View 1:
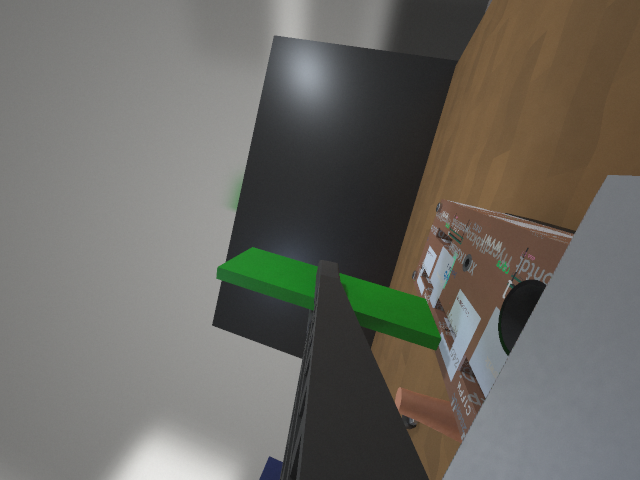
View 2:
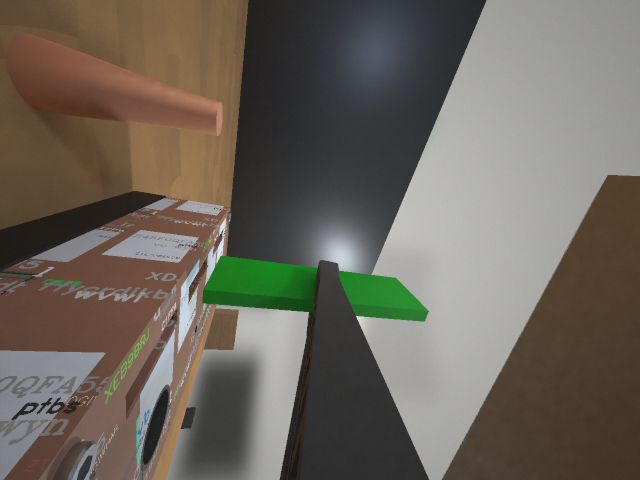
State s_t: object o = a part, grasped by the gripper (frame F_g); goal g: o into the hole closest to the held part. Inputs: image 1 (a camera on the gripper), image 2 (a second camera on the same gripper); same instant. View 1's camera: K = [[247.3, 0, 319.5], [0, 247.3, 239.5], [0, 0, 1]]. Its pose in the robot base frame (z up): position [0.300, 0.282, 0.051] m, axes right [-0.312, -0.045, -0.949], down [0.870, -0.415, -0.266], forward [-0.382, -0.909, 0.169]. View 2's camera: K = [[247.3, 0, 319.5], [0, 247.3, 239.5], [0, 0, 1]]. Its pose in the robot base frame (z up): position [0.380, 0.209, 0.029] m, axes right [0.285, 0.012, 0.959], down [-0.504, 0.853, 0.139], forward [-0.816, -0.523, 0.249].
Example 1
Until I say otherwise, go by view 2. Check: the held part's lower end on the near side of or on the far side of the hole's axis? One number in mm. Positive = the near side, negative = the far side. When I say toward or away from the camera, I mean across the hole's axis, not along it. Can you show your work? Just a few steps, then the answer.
View 2: tip at [212, 276], hole at [200, 274]
View 1: tip at [430, 321], hole at [442, 320]
Let g be the gap along the axis, d the offset away from view 2's camera, and s the offset downward in view 2
s ≈ 0.1 mm
In view 2 it looks 4.7 mm out along the axis: 0.98 g + 0.17 d = 4.7
In view 1 it looks 2.1 mm across the axis (down is positive): -0.82 d - 0.58 s = 2.1
Solving: g = 5.3 mm, d = -2.6 mm
=> 2.6
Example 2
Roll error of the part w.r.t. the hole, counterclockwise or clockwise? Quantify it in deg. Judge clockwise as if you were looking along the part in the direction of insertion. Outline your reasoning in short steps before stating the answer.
Across its tip, its midline runs from [211, 282] to [213, 270]
Matched to the hole, that would run from [211, 282] to [213, 270]
So it's rolled about 0°
=> 0°
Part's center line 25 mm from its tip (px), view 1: [374, 303]
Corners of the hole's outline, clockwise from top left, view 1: [437, 297], [455, 336], [449, 349], [433, 307]
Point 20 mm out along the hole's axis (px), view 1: [397, 305]
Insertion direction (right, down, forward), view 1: [0.95, 0.27, -0.17]
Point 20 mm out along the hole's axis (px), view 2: [248, 279]
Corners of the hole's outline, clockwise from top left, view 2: [209, 253], [208, 265], [188, 302], [189, 287]
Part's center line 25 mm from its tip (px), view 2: [272, 282]
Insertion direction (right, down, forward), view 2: [-0.96, -0.14, -0.25]
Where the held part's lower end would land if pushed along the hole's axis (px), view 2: [198, 274]
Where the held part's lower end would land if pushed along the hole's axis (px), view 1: [443, 325]
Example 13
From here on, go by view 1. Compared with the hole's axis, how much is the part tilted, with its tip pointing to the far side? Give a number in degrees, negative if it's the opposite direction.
1
